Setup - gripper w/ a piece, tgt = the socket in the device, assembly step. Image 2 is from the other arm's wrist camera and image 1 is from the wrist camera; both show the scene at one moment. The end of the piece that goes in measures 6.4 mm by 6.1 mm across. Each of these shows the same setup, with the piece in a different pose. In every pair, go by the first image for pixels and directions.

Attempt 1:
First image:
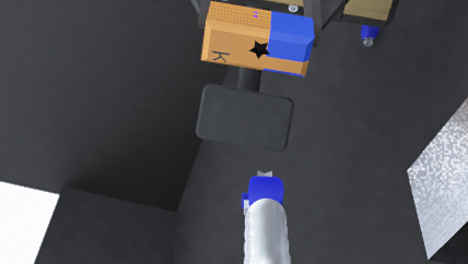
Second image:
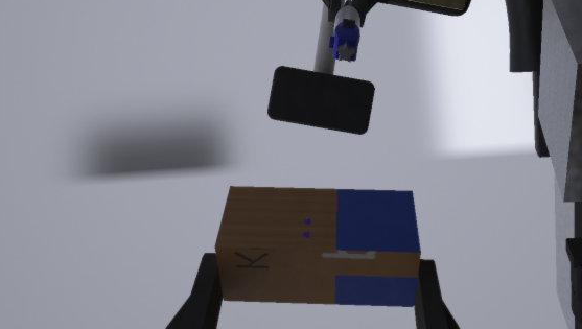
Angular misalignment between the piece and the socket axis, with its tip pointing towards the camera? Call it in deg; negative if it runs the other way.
-11
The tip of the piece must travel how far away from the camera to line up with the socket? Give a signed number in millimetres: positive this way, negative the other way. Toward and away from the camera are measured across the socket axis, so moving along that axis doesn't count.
-2.3
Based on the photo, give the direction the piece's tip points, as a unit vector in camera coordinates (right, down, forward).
[-0.03, -0.39, 0.92]

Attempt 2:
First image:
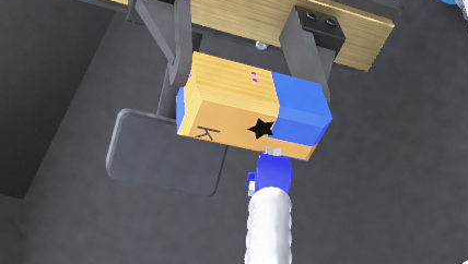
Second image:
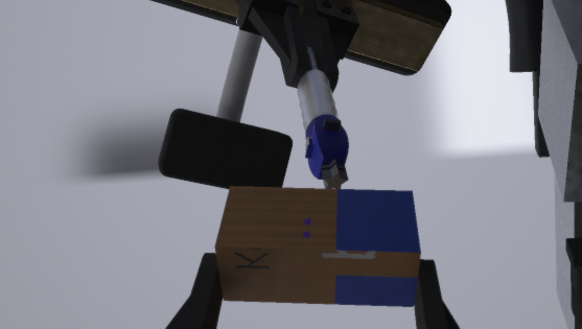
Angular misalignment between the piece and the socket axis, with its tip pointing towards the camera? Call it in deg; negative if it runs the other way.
-5
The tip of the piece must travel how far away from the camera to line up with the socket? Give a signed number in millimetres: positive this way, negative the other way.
-1.9
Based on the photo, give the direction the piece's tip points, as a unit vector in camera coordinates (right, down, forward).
[0.02, -0.56, 0.83]

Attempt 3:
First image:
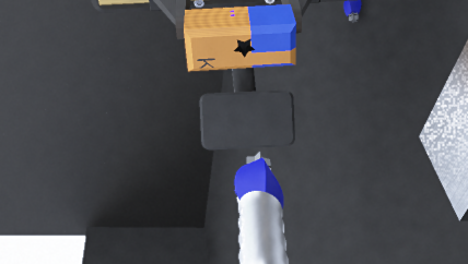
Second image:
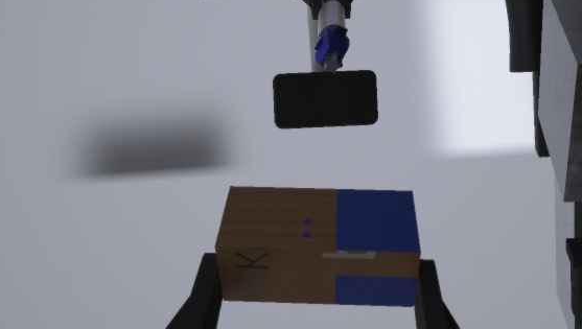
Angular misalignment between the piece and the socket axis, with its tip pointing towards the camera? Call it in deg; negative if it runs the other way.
-3
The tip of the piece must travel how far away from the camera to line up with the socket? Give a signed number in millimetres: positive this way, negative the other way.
0.0
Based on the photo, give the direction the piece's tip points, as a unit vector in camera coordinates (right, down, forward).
[-0.06, -0.52, 0.85]

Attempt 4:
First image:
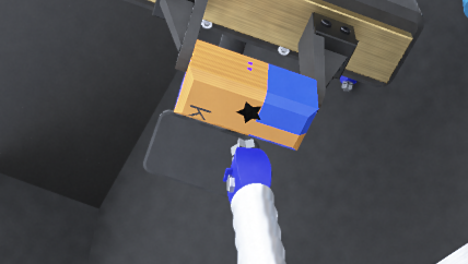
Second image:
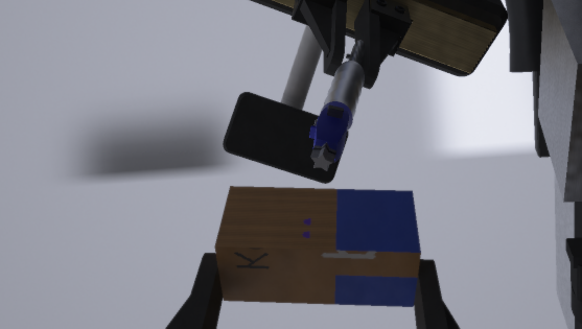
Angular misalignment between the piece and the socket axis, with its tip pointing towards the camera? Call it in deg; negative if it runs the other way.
4
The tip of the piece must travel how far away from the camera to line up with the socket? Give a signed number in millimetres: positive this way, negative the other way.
4.3
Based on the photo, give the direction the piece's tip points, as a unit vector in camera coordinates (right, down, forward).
[-0.14, -0.62, 0.77]

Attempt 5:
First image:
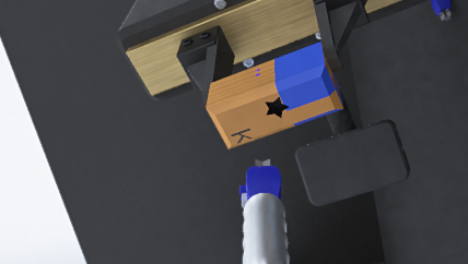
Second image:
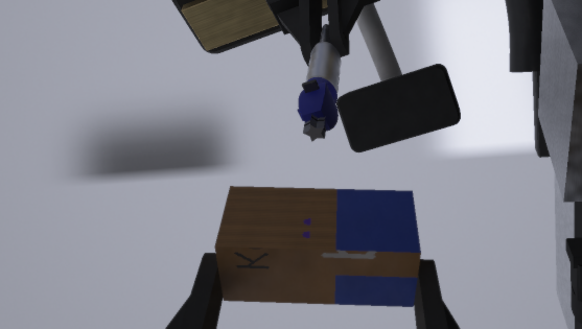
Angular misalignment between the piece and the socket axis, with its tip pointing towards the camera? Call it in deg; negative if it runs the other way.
-2
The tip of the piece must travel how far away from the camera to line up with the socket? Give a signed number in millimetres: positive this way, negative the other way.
-1.5
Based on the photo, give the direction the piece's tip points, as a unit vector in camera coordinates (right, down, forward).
[-0.03, -0.47, 0.88]
